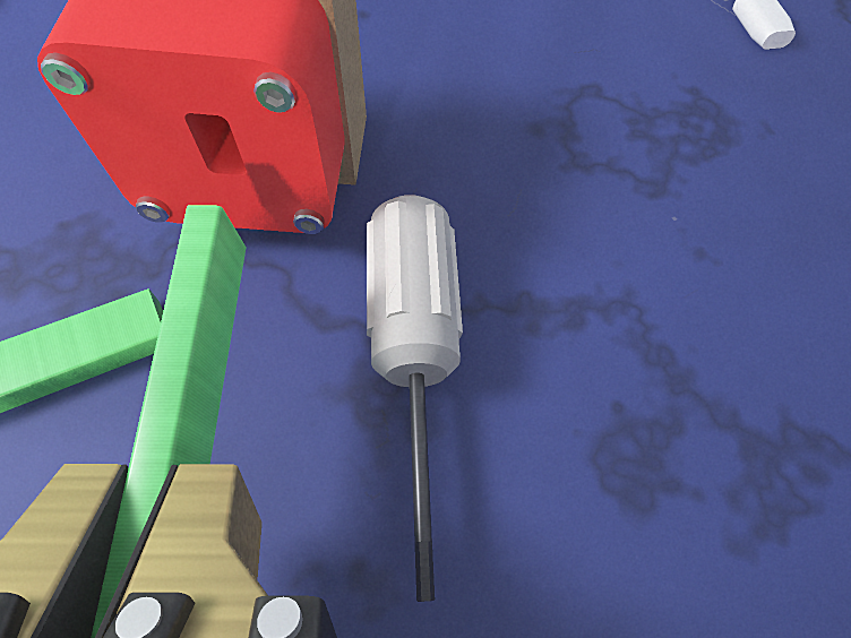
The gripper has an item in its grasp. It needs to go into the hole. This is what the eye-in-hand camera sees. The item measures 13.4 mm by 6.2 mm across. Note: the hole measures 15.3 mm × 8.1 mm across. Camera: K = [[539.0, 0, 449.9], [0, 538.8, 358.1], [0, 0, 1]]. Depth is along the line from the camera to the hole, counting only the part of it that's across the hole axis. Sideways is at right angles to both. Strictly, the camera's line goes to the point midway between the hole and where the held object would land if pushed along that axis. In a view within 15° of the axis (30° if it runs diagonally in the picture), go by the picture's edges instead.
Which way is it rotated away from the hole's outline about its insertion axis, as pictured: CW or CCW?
CCW

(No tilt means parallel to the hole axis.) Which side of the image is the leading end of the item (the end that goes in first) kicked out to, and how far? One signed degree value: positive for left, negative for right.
4°

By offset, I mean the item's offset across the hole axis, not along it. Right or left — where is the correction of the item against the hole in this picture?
Left
